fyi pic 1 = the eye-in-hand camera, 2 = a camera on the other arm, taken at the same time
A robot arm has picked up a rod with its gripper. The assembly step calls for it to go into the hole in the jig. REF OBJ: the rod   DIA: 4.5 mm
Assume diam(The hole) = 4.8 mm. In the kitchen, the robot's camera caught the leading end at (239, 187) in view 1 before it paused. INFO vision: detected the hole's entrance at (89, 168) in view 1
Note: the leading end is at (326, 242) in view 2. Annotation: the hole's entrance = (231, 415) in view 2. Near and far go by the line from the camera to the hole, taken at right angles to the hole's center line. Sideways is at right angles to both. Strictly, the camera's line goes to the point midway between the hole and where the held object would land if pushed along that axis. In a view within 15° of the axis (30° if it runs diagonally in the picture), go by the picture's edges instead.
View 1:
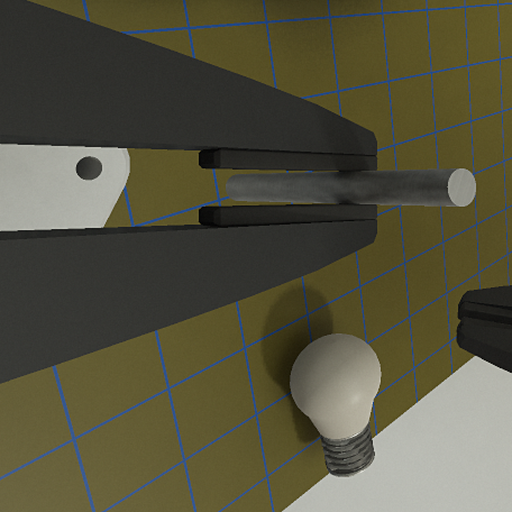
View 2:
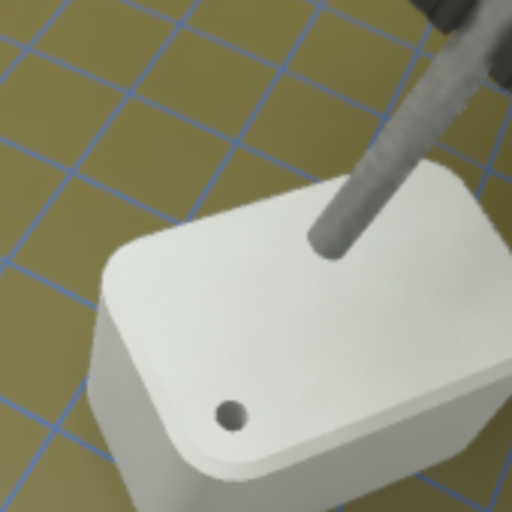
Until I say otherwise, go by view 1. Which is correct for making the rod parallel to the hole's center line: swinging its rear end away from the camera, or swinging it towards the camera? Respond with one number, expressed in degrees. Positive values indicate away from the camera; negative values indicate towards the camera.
12
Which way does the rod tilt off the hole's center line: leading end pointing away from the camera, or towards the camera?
away
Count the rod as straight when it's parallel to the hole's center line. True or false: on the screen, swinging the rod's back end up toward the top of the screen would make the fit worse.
True
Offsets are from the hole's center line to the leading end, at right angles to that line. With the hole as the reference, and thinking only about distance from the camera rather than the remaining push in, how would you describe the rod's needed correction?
Further from the camera
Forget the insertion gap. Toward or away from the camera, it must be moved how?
Away from the camera
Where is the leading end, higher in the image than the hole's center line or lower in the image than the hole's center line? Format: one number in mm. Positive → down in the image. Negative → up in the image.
-2.4
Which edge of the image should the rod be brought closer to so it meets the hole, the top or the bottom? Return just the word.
bottom
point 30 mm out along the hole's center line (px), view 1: (184, 189)
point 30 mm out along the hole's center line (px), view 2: (278, 302)
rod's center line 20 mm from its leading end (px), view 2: (424, 116)
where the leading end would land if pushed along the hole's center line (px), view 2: (245, 426)
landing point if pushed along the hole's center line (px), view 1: (89, 155)
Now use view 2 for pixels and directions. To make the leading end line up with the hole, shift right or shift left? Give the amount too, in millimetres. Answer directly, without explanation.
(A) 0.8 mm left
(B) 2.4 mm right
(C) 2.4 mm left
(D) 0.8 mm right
C
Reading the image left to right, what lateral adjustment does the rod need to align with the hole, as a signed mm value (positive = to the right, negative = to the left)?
-2.4 mm
